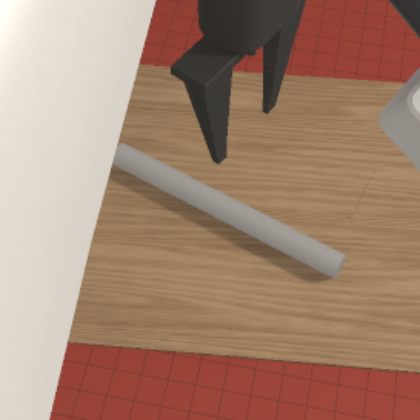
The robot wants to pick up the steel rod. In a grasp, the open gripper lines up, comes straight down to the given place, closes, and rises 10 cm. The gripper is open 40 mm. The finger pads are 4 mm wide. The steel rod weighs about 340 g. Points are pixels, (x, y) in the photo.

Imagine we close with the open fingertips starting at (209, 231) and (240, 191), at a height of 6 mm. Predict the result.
It's held firmly, and lifts cleanly.
